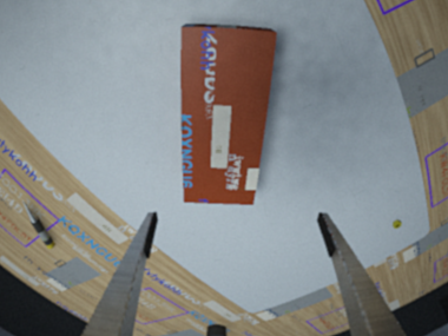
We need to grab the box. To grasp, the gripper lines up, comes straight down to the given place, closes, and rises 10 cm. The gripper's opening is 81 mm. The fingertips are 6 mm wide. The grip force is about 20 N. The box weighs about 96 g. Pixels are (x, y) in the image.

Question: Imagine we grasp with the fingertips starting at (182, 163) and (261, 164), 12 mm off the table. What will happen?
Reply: It's held firmly, and lifts cleanly.
